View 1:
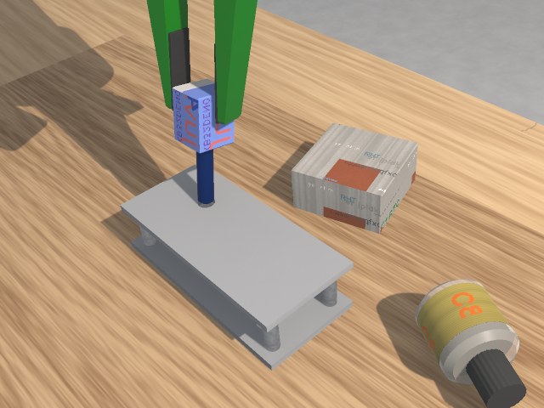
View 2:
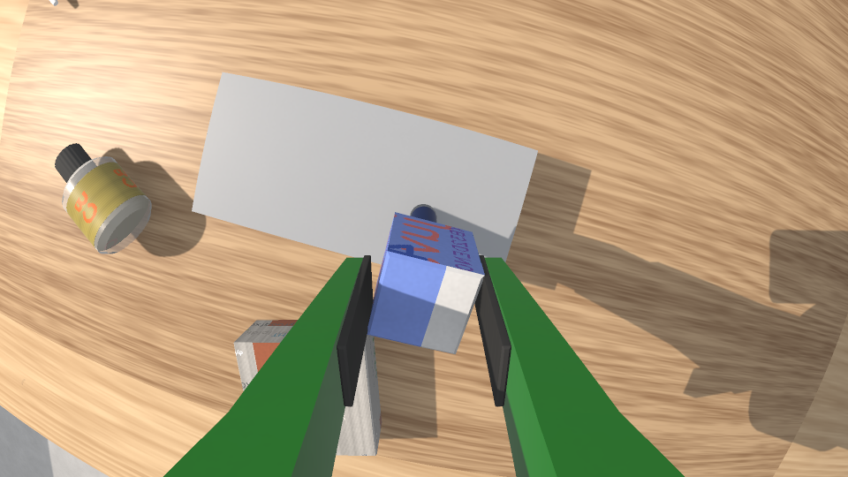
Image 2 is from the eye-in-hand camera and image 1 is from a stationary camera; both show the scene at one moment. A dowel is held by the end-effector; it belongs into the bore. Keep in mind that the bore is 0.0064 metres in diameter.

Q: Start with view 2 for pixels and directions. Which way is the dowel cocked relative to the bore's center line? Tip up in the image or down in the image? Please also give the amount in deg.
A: Up, 11°

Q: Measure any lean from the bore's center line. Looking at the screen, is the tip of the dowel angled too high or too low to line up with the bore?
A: Too high

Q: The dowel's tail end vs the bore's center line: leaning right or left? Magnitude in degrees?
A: 0°

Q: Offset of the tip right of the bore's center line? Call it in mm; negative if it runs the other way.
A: 0.1

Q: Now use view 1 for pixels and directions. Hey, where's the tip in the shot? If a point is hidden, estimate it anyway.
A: (205, 200)

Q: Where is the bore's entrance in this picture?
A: (206, 202)

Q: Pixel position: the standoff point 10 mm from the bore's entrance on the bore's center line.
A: (202, 180)

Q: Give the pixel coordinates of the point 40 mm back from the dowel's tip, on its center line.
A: (203, 96)

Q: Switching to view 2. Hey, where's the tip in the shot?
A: (423, 217)

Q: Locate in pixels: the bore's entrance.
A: (423, 217)

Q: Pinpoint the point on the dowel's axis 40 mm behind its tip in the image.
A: (423, 298)

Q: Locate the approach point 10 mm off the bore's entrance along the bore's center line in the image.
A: (423, 222)

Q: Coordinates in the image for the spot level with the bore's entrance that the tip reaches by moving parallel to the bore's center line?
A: (423, 217)

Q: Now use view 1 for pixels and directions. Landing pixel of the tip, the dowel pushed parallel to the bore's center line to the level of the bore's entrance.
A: (206, 202)

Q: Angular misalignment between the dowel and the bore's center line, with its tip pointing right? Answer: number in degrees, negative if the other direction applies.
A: -8

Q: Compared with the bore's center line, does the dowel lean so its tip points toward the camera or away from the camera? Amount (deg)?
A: Toward, 8°

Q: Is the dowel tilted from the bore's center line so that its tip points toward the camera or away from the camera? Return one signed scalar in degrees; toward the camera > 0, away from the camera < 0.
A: 8
